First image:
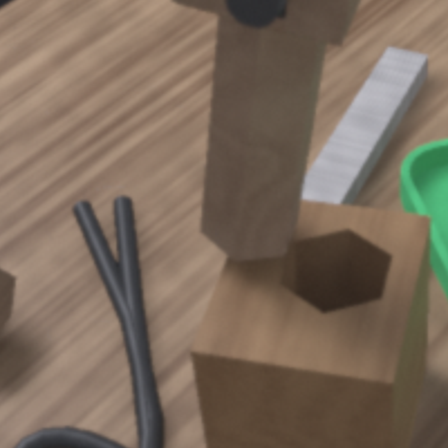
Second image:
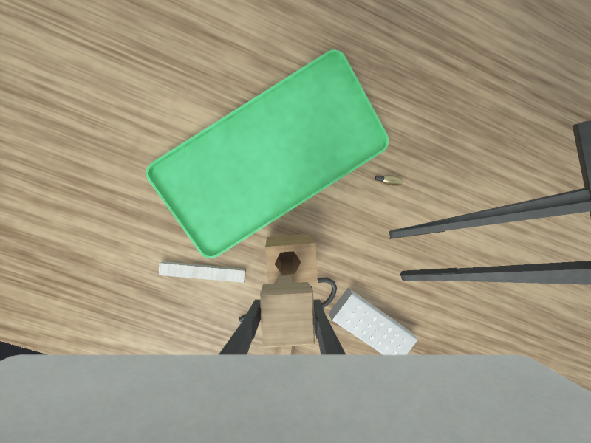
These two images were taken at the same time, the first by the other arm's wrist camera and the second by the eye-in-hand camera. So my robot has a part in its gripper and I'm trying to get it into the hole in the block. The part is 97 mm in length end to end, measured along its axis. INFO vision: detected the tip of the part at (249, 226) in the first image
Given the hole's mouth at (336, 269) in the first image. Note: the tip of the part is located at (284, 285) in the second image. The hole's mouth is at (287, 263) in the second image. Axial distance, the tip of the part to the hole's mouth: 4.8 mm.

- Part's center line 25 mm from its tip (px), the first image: (259, 144)
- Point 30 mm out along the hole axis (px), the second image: (289, 272)
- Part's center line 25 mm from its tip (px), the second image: (284, 291)
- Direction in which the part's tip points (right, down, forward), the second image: [-0.07, 0.04, 1.00]
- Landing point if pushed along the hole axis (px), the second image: (284, 284)
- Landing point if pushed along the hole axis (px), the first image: (251, 241)

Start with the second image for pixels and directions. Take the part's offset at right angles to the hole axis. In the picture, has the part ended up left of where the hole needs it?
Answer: Yes

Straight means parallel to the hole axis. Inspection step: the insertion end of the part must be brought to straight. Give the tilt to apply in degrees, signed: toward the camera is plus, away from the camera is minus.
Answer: 9°

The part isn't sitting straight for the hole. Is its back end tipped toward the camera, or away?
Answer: Toward

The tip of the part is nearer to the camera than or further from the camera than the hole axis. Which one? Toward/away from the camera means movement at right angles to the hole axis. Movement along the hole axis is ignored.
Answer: Further

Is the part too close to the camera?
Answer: No.

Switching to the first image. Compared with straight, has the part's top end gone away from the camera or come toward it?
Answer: Toward

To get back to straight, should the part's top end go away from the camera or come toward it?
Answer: Away

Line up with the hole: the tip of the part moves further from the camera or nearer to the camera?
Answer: Nearer

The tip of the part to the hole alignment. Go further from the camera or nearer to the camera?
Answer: Nearer
